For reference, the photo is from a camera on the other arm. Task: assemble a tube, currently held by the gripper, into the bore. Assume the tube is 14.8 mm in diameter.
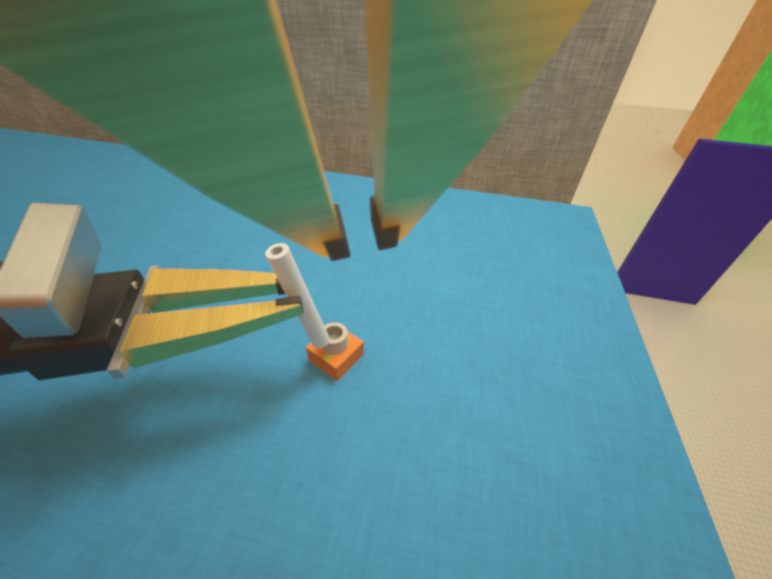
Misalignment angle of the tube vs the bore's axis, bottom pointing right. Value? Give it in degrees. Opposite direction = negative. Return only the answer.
11
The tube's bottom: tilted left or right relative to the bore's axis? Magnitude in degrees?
11° right
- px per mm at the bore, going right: 1.2
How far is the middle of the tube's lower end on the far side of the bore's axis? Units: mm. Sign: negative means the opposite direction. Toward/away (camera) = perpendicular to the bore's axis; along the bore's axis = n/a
-9.1
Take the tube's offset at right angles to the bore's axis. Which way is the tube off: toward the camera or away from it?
Toward the camera, 9.1 mm.
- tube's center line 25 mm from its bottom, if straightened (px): [317, 320]
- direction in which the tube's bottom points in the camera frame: [0.14, 0.67, 0.72]
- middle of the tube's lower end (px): [320, 340]
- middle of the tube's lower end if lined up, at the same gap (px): [333, 330]
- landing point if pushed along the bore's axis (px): [321, 342]
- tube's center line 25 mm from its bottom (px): [311, 322]
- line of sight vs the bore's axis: 41°
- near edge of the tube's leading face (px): [321, 348]
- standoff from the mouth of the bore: 2.6 mm
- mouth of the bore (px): [333, 332]
